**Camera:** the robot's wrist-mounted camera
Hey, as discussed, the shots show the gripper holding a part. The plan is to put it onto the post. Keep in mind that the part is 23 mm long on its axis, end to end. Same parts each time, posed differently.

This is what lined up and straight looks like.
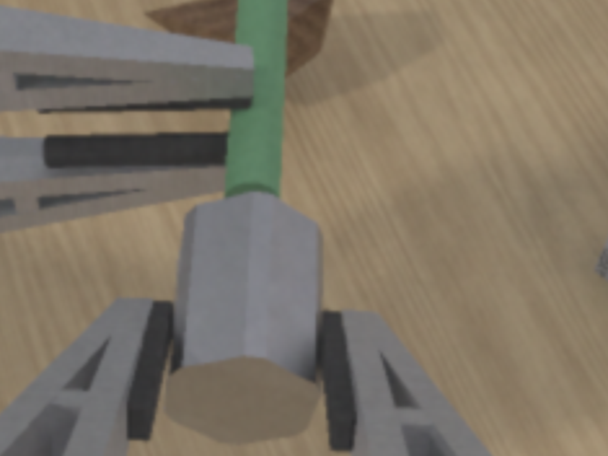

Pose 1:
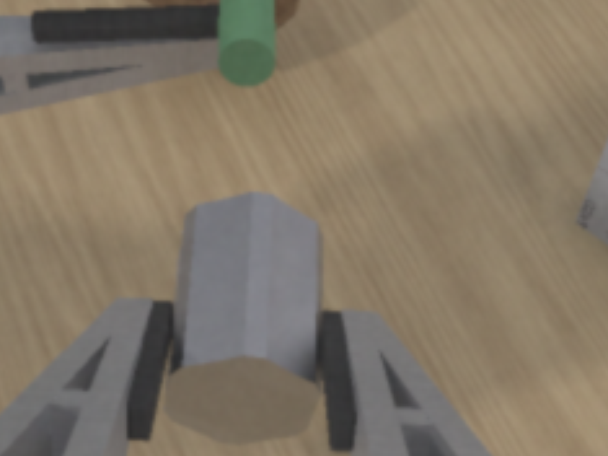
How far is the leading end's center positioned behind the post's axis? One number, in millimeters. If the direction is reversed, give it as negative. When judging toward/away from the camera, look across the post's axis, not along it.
9.7

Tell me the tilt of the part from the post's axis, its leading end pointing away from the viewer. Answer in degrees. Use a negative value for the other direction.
-1

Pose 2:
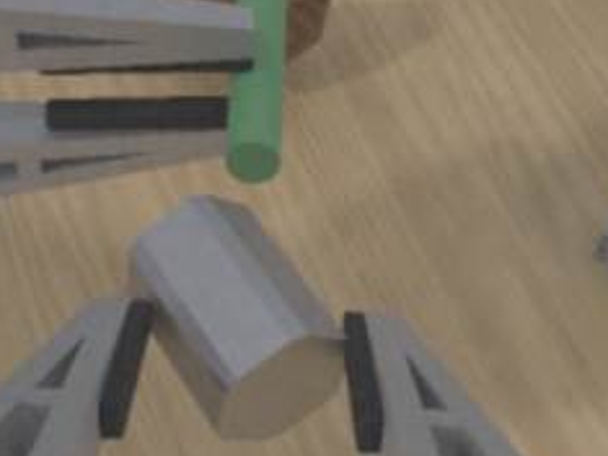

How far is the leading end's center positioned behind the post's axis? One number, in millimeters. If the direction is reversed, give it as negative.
2.0

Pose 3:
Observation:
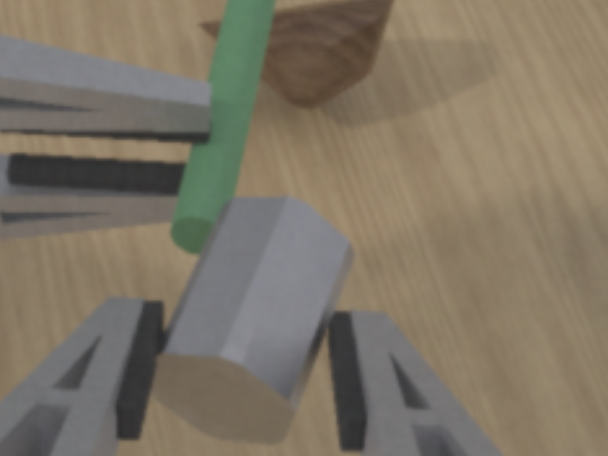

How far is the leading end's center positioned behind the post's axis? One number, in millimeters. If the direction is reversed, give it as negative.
-5.1

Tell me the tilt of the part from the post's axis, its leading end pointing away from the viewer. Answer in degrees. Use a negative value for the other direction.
-4

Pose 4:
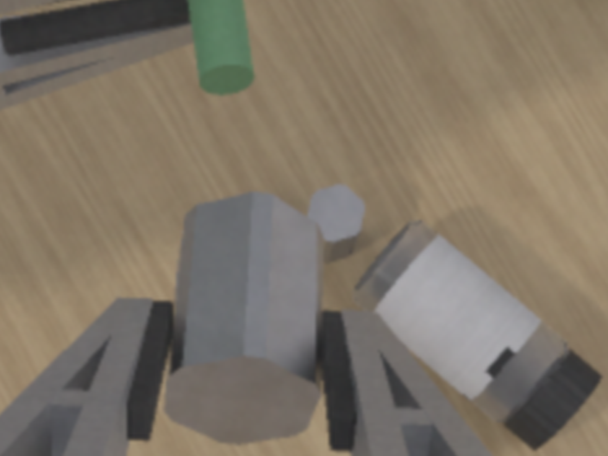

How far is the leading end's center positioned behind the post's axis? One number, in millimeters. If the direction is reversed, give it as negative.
-1.2

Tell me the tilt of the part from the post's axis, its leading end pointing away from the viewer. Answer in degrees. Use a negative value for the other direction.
20
